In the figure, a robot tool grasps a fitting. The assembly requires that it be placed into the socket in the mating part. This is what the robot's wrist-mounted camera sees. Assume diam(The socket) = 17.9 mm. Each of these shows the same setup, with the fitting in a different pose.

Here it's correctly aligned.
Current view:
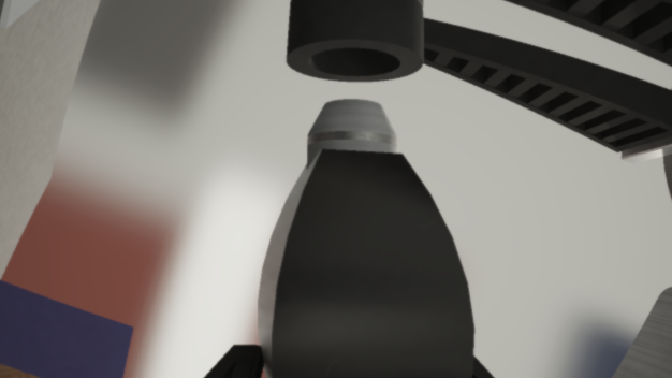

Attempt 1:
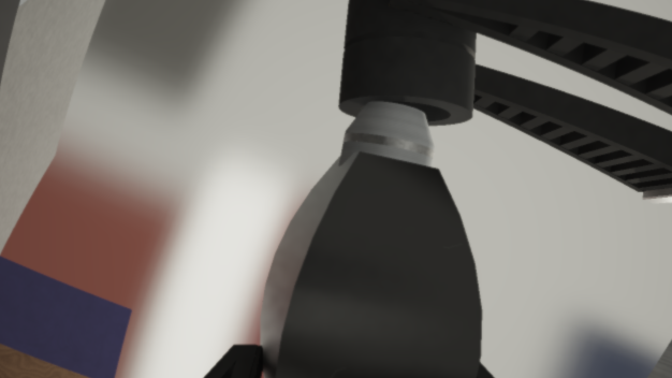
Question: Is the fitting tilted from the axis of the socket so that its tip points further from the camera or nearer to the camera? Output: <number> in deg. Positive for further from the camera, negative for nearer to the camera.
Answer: -2
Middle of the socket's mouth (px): (405, 112)
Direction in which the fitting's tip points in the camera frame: [0.18, -0.98, -0.06]
